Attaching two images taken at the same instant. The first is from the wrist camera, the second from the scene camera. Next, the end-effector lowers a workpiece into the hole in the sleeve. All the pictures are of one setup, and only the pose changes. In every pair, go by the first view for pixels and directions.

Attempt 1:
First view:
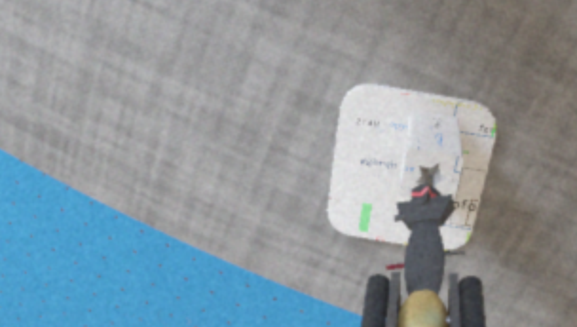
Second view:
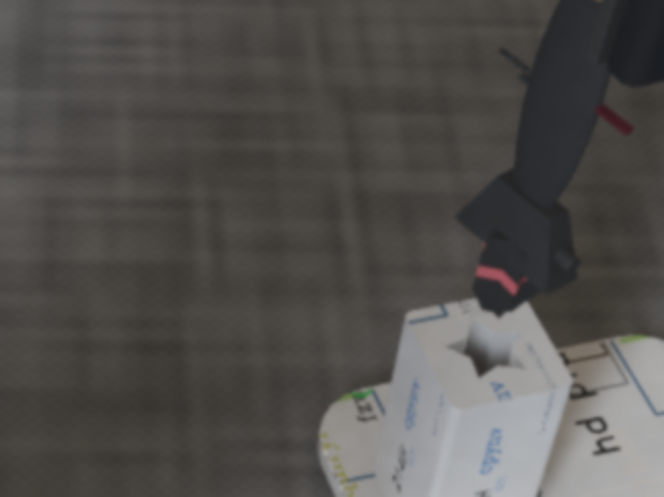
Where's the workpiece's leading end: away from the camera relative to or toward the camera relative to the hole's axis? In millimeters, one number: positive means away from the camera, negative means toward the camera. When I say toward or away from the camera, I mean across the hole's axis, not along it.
-2.0
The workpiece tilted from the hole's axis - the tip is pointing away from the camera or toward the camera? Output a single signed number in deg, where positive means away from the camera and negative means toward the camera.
-3.0
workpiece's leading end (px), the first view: [425, 186]
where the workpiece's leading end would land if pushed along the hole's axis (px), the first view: [426, 171]
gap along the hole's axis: 10.5 mm

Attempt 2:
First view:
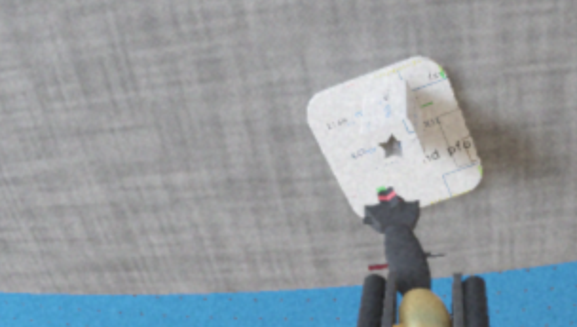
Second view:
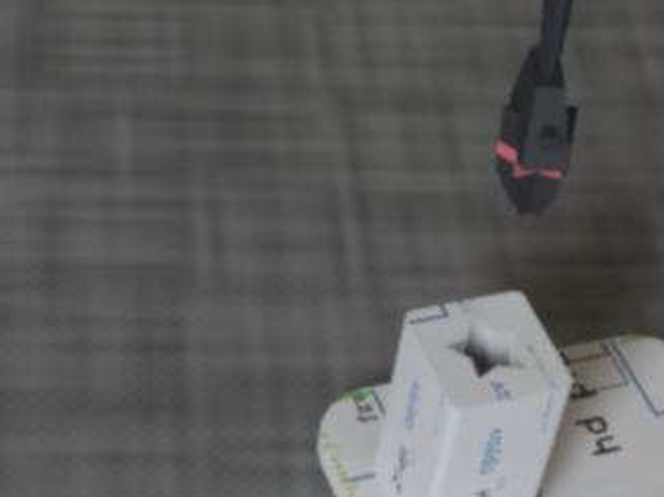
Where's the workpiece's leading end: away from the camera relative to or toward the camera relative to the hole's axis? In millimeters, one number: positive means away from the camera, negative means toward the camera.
-0.1
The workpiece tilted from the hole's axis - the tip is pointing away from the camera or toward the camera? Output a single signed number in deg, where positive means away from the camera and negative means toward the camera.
4.1
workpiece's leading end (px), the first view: [386, 192]
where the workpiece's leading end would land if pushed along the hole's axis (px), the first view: [387, 147]
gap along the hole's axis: 28.2 mm

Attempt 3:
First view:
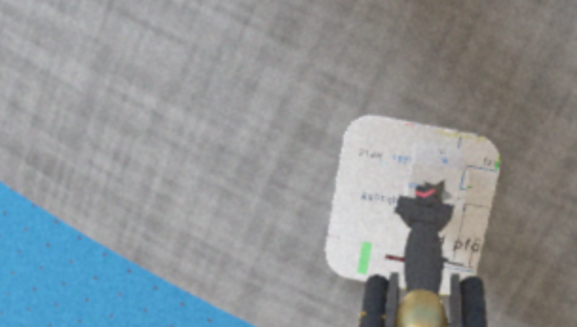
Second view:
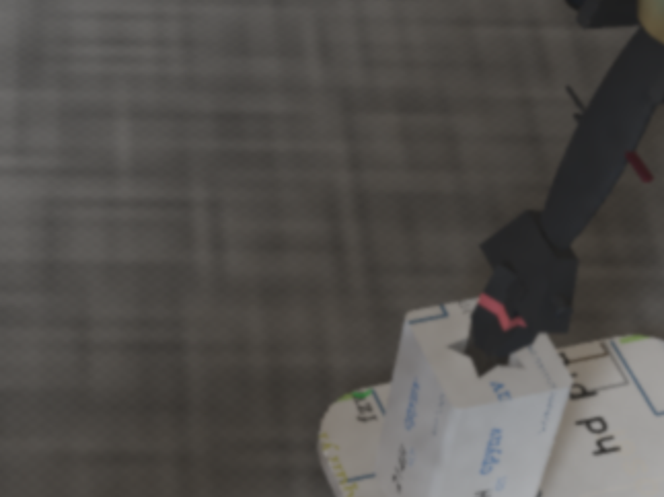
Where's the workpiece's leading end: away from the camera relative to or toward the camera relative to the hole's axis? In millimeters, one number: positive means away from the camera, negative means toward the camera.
-3.2
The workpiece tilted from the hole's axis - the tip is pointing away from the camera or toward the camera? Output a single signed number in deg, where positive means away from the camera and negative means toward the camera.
-14.6
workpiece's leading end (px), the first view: [425, 189]
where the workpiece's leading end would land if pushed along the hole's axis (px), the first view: [425, 184]
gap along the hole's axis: 4.6 mm

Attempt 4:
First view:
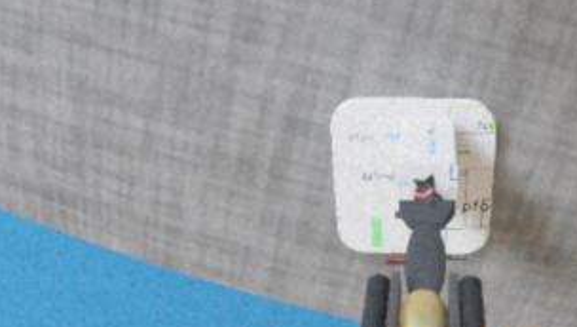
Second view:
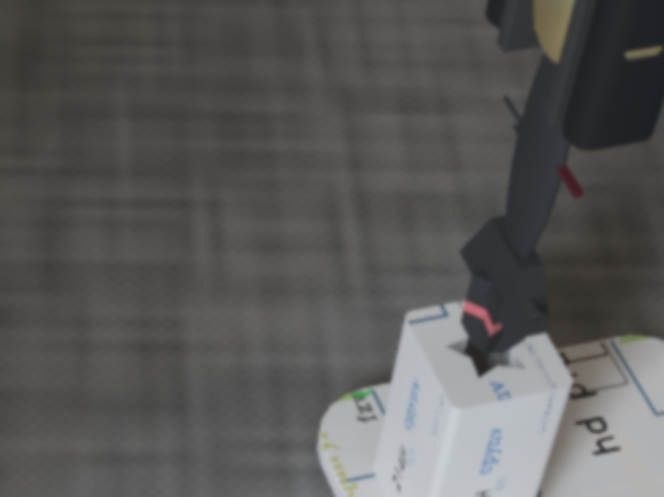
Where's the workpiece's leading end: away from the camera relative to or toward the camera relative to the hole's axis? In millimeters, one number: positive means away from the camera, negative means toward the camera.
0.0
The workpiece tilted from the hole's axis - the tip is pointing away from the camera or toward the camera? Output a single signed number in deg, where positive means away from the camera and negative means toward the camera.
0.0
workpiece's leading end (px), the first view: [427, 189]
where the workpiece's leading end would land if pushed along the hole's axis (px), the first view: [427, 188]
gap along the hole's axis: 0.4 mm
